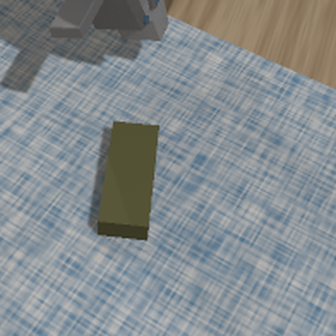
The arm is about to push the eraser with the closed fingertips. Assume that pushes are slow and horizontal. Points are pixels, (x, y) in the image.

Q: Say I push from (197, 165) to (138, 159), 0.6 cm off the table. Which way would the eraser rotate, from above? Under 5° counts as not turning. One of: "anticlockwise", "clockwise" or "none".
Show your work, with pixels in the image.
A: In the image, it goes mostly left.
The center of mass is at (129, 178).
The push's line passes above the center of mass.
Pushing left, above the center of mass, turns it counterclockwise.
Answer: anticlockwise
